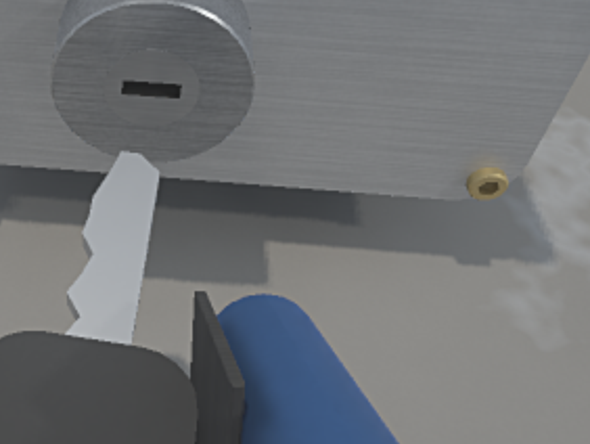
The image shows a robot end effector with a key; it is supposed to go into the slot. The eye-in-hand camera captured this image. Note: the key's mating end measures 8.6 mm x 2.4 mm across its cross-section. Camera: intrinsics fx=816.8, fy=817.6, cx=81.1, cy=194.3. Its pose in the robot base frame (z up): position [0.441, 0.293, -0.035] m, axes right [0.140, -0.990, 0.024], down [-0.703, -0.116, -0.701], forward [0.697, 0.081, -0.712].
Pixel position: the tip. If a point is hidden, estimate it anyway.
[130, 158]

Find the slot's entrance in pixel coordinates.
[151, 89]

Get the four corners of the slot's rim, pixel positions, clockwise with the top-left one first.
[122, 80], [181, 84], [179, 98], [121, 94]

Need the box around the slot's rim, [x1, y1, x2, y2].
[121, 80, 181, 98]

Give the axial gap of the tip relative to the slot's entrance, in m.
0.0171 m

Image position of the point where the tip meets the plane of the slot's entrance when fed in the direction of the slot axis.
[135, 82]

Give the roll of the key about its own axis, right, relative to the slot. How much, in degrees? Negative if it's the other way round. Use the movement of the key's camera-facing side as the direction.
-1

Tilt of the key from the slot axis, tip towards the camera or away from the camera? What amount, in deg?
Towards, 1°

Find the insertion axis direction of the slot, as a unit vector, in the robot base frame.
[1.00, 0.05, 0.00]

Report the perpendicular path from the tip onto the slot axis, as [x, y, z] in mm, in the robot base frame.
[0.1, -2.5, -1.2]

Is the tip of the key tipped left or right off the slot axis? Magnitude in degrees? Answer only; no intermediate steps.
Right, 5°

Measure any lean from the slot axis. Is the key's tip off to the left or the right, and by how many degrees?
The right, 5°

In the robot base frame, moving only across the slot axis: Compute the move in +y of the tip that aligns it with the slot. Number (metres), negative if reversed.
-0.0025

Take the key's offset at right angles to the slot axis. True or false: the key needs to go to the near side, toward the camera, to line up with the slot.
False

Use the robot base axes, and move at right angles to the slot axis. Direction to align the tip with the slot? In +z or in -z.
-z

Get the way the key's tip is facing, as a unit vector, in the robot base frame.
[1.00, -0.04, 0.02]
